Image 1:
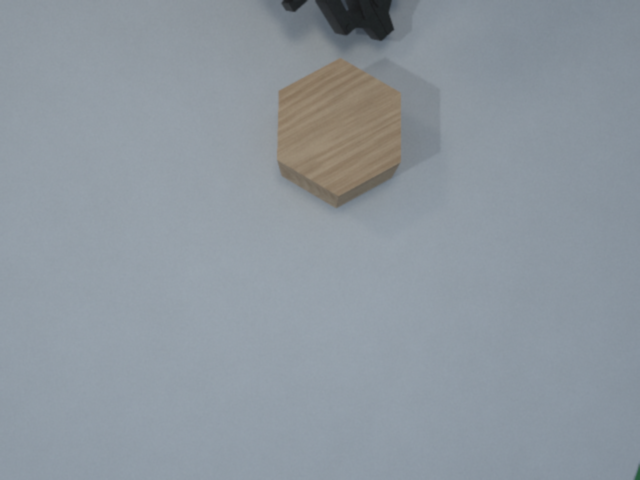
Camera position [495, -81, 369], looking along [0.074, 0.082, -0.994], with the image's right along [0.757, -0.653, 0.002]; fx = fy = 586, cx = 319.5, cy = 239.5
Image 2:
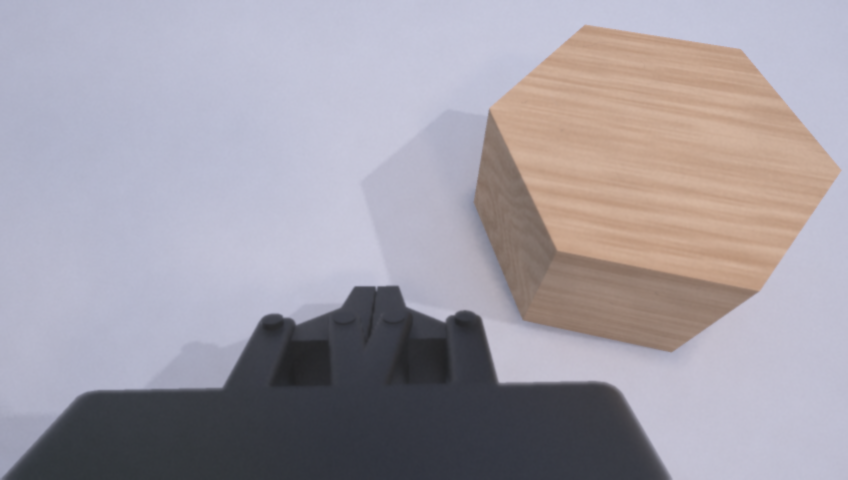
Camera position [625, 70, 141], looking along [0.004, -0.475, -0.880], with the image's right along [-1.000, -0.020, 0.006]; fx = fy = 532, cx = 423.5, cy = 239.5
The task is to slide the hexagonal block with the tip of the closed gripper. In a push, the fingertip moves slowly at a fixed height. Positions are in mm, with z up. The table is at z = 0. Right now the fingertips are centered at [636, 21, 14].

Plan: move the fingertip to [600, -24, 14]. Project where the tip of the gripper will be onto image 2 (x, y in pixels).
[509, 167]

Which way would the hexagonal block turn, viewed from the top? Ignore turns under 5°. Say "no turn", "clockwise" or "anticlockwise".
clockwise
